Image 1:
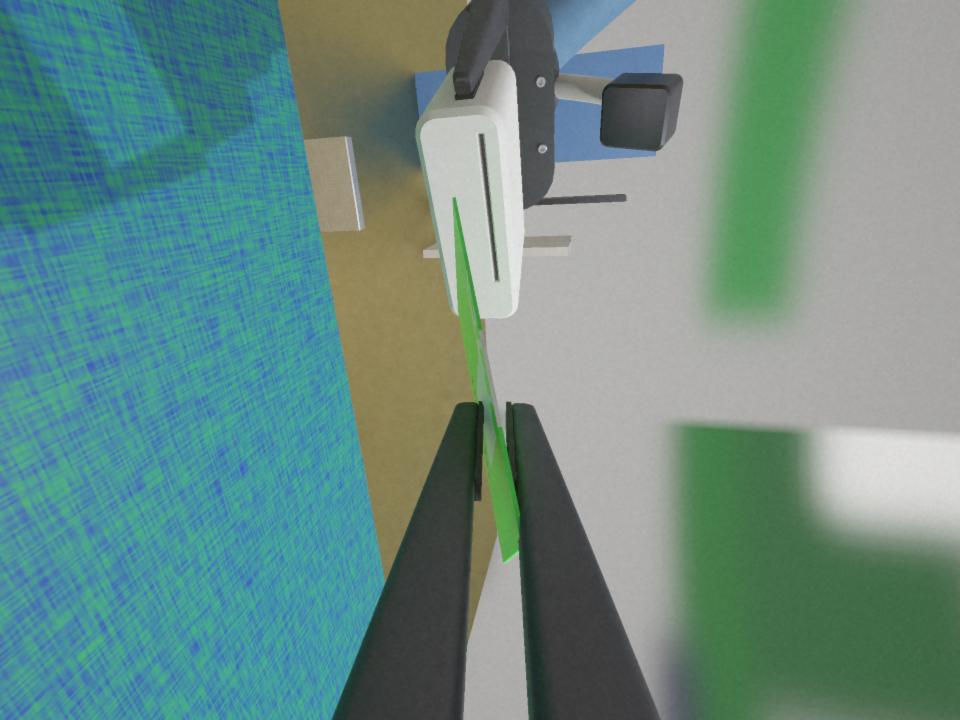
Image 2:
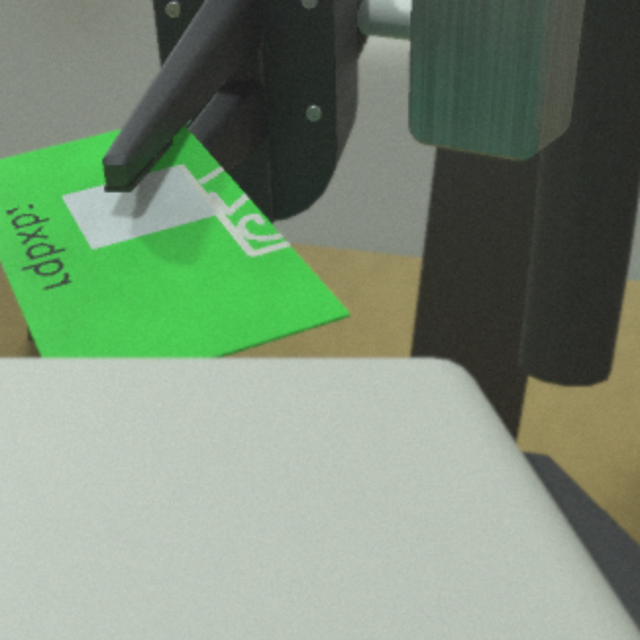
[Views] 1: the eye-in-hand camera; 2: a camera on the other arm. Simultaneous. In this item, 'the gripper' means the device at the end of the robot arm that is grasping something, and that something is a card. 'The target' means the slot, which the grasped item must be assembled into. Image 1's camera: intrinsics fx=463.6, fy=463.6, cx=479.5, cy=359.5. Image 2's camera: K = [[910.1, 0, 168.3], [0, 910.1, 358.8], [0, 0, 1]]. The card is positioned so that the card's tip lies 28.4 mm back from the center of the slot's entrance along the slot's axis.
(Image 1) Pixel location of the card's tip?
(456, 262)
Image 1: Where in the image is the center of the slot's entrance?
(489, 216)
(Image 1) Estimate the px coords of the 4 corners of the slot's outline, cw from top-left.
(477, 136), (483, 136), (498, 279), (494, 279)
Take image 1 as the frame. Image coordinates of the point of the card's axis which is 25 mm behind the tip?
(469, 331)
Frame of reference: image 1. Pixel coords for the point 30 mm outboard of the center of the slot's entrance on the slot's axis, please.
(479, 262)
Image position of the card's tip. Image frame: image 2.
(212, 359)
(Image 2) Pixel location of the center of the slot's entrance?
(227, 400)
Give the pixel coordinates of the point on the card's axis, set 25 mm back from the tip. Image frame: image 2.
(161, 281)
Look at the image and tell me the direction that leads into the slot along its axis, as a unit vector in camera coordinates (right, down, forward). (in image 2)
[0.00, 0.44, -0.90]
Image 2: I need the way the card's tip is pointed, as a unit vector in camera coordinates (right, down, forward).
[0.36, 0.61, -0.71]
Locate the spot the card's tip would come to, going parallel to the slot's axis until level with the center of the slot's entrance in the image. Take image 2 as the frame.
(220, 445)
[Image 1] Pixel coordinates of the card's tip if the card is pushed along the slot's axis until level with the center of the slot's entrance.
(468, 219)
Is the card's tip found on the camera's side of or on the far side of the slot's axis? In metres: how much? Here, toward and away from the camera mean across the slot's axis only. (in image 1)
0.0031 m to the far side
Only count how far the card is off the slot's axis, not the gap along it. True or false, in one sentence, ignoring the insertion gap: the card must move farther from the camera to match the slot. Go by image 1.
False, it must not move farther from the camera.
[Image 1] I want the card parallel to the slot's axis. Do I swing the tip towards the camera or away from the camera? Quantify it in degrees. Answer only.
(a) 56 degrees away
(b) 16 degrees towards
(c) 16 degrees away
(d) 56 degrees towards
c
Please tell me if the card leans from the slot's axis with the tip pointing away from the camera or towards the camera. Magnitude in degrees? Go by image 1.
16 degrees towards
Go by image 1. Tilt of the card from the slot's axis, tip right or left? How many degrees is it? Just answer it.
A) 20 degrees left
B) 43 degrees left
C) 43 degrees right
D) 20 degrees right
A
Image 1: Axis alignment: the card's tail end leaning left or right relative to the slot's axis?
right
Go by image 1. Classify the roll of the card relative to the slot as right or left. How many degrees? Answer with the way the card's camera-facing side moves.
7 degrees right
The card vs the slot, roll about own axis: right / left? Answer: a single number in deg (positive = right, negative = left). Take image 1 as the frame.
7
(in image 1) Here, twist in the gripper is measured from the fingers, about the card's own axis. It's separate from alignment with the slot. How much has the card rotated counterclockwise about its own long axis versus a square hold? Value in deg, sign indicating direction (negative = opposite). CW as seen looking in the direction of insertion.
-1
